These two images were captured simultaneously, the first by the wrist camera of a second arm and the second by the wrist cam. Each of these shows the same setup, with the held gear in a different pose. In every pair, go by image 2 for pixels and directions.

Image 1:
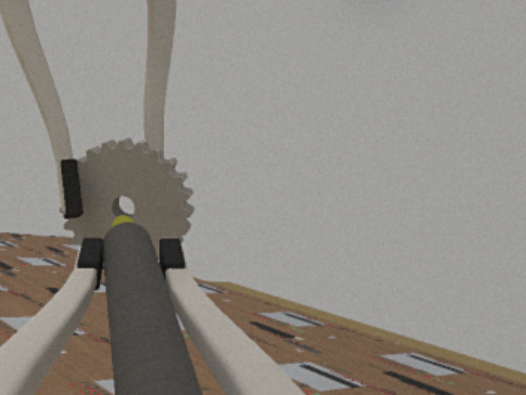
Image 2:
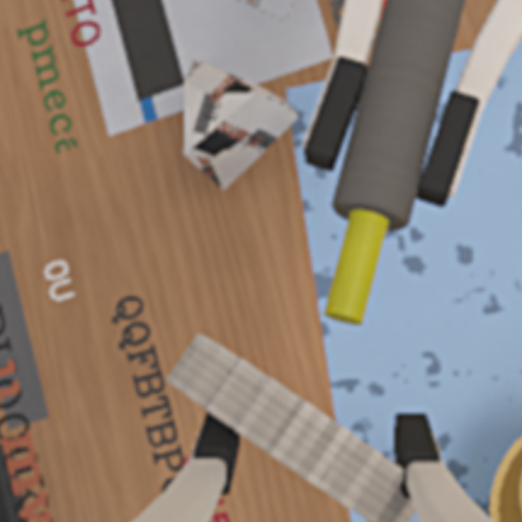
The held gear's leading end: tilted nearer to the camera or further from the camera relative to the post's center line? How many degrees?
Nearer, 4 deg
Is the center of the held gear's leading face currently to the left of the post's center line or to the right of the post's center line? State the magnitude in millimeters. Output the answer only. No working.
Left, 1.0 mm
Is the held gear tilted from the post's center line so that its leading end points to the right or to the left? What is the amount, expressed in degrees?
Right, 19 deg
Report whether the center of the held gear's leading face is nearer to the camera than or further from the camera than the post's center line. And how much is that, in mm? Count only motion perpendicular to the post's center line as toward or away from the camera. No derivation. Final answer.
Nearer, 1.0 mm

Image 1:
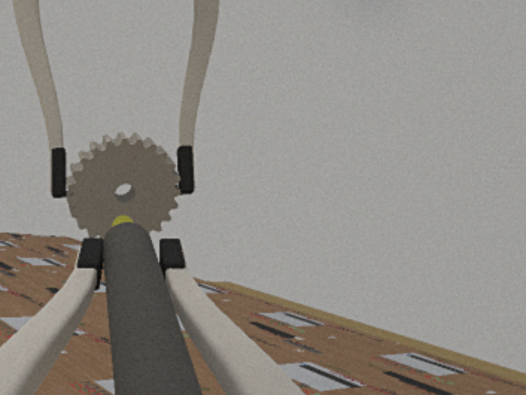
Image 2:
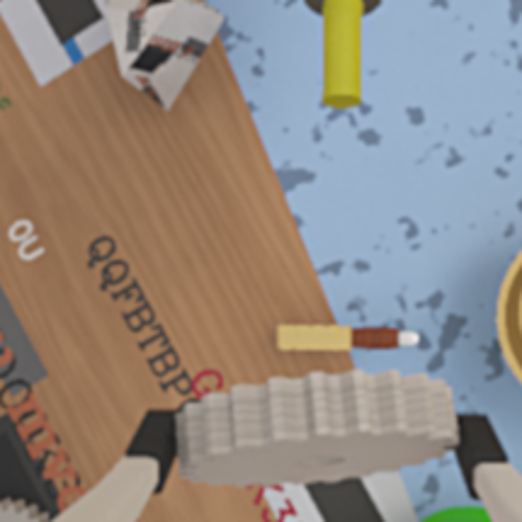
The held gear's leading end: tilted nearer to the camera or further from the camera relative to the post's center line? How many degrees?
Further, 8 deg
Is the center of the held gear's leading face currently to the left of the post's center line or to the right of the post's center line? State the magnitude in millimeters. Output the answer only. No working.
Left, 4.0 mm
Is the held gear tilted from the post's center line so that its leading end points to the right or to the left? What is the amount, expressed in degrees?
Left, 7 deg
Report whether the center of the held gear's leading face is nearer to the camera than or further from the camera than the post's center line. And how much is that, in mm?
Further, 3.0 mm

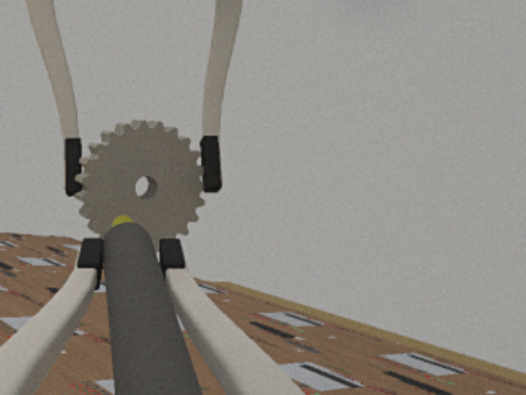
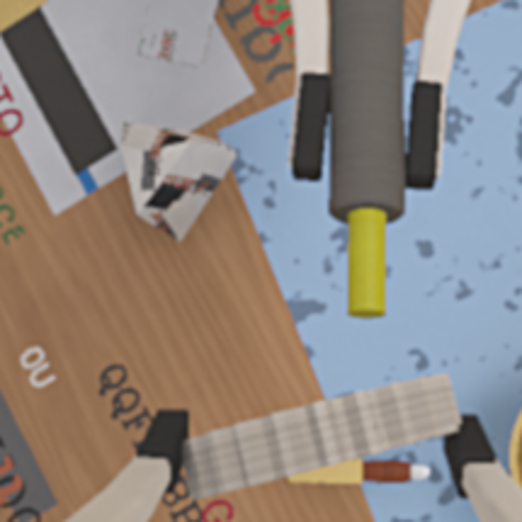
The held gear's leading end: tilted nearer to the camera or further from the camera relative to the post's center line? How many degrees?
Nearer, 6 deg
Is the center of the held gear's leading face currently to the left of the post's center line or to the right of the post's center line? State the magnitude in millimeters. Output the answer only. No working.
Left, 8.7 mm
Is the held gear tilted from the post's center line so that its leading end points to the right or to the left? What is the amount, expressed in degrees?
Left, 15 deg
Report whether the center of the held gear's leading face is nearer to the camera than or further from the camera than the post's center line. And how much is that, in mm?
Nearer, 7.5 mm

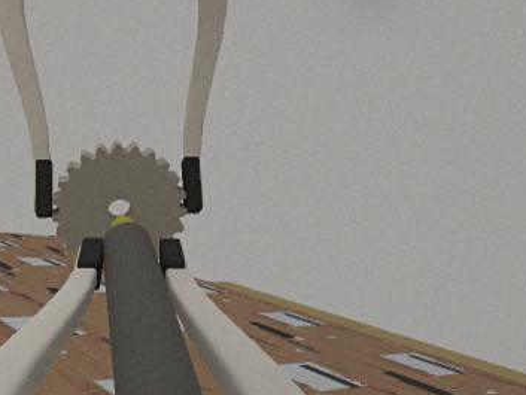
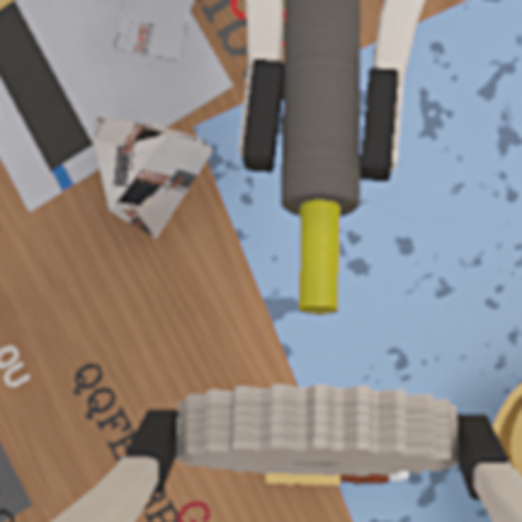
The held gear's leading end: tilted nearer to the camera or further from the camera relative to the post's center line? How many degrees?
0 deg
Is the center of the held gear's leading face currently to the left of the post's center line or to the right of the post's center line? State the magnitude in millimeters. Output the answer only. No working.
0.0 mm
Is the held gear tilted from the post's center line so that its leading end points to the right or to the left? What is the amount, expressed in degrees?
0 deg
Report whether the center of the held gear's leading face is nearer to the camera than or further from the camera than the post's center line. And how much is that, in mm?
0.0 mm
